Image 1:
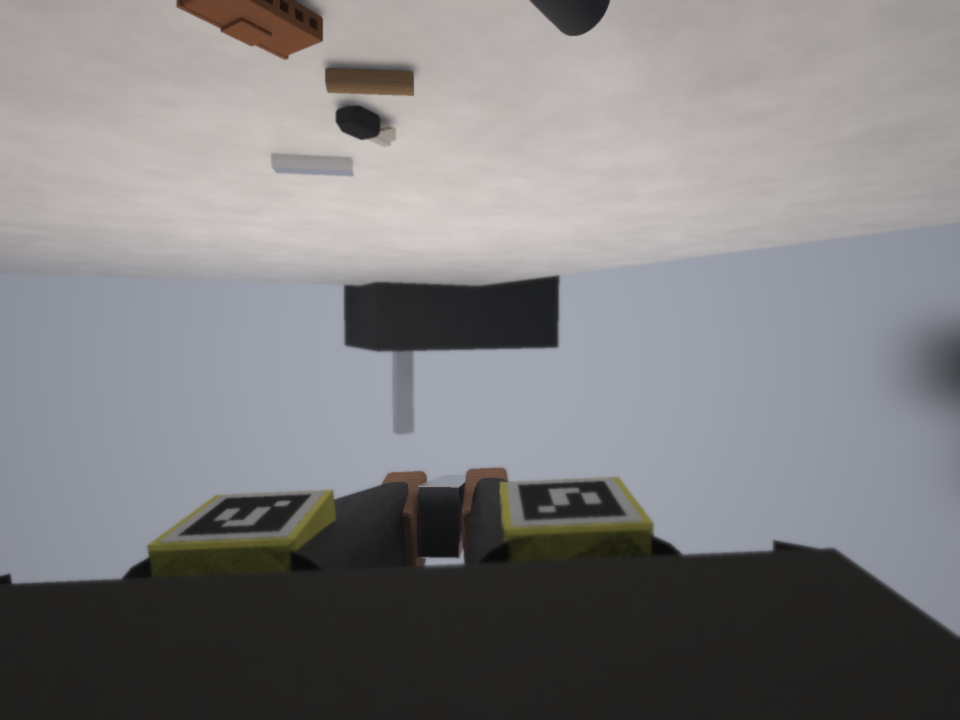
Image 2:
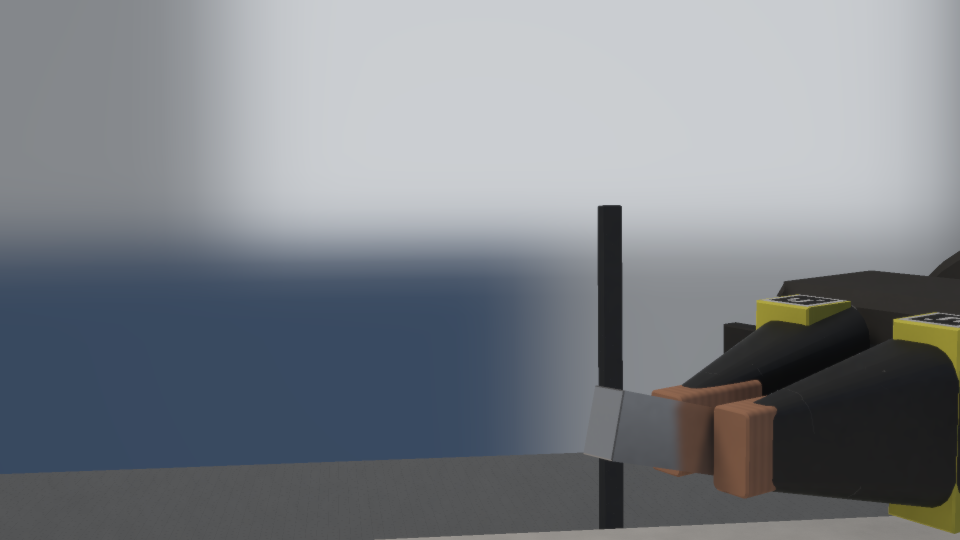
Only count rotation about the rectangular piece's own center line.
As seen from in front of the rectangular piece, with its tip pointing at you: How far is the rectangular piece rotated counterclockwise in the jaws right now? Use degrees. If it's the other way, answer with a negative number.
3
